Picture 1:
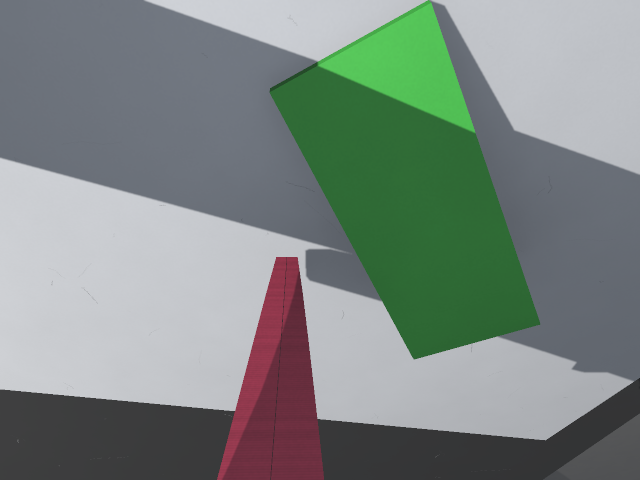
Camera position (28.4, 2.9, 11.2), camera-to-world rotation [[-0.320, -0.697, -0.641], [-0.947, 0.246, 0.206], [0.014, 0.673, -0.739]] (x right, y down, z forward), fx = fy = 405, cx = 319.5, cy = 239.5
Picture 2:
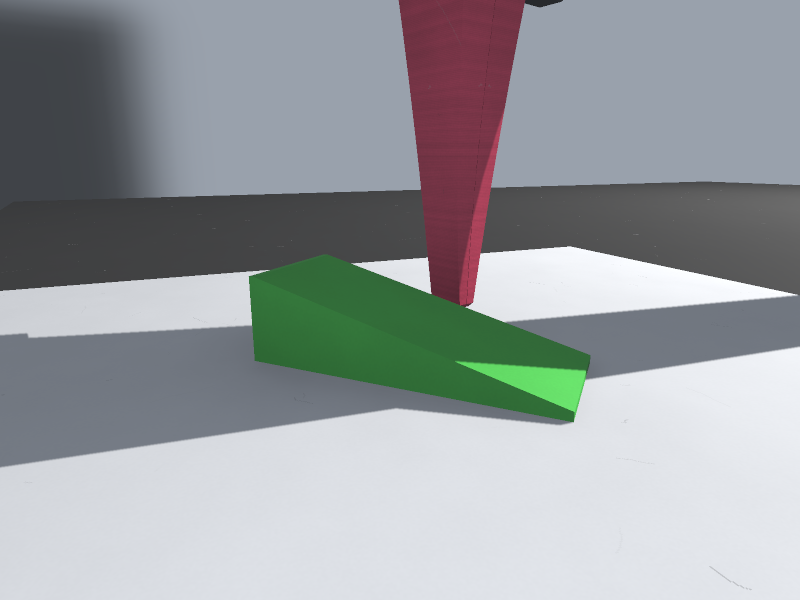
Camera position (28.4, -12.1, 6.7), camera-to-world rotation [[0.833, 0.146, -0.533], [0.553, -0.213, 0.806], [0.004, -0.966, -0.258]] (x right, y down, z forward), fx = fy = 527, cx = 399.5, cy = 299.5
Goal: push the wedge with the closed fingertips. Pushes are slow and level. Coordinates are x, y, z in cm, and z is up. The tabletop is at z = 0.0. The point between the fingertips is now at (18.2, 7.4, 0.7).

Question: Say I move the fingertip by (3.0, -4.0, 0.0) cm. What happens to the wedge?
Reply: It slides, and turns clockwise by about 20° (seen from above).
